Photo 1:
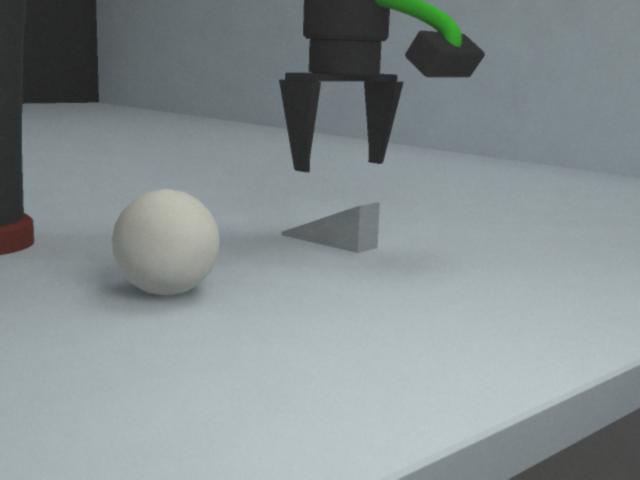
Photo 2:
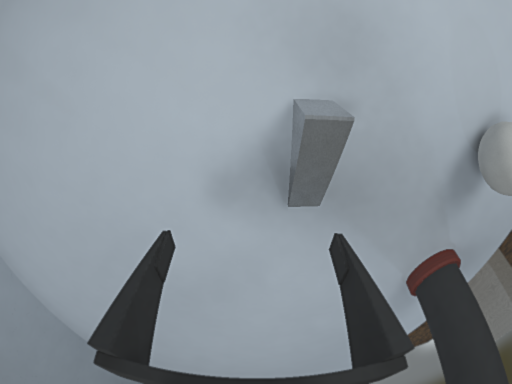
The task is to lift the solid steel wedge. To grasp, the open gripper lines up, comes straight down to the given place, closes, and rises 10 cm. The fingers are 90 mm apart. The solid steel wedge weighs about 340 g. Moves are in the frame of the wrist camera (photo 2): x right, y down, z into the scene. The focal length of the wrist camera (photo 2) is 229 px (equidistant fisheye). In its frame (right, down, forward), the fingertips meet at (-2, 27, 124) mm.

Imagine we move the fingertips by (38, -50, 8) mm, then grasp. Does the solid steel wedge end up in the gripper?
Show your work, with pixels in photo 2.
Open fingertips: (240, 151) and (380, 158)
Their height above the table: 21 mm
Way in: clear.
The fingers overlap it by 8 mm from their tips.
Width at the pads: 25 mm
Once gripped, the pads press on it head-on.
Weight: about 340 g
Center of mass: (314, 150), 2 mm horizontally from the middle of where it's gripped
The pads can hold that.
Answer: Yes.

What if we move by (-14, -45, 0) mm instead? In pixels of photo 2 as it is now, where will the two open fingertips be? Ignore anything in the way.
(150, 160) and (307, 161)
